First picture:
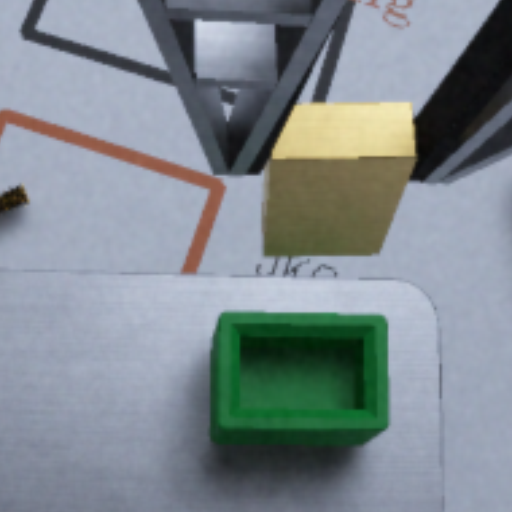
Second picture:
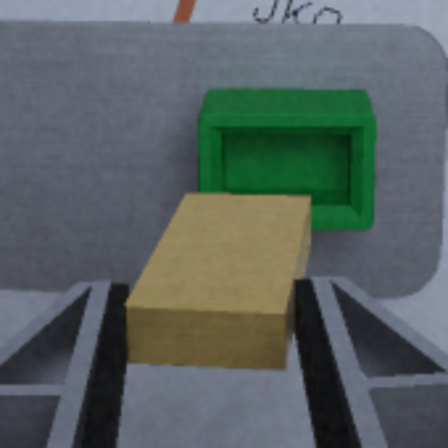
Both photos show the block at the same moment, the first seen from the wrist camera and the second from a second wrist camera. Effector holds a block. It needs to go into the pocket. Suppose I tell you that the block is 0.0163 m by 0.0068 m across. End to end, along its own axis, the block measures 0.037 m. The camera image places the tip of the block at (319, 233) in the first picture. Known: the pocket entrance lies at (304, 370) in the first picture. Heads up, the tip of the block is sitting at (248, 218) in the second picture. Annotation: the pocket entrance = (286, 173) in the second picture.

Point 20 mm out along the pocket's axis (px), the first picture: (322, 346)
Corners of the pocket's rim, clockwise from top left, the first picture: (241, 333), (365, 335), (366, 407), (240, 406)
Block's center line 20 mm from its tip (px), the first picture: (331, 183)
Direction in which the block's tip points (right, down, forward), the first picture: [0.16, 0.33, 0.93]
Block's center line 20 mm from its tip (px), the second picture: (227, 276)
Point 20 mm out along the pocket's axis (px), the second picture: (286, 211)
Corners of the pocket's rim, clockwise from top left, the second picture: (221, 136), (352, 137), (350, 209), (221, 208)
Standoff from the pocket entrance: 49.7 mm
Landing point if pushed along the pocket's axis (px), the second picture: (258, 121)
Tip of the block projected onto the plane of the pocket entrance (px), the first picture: (277, 318)

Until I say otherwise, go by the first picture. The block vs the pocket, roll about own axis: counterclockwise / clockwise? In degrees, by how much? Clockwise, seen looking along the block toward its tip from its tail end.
Counterclockwise, 0.9°

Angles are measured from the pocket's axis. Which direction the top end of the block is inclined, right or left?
It is inclined to the left.

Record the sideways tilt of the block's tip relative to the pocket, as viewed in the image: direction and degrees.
Right, 4.8°

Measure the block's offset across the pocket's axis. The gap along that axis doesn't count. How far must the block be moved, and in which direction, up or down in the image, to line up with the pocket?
9.7 mm down

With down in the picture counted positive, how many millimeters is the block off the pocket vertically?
-9.7 mm

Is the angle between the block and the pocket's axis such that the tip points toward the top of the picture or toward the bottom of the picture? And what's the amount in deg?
Down, 0.2°

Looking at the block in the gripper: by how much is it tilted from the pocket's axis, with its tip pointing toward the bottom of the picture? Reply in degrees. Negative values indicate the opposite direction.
0.2
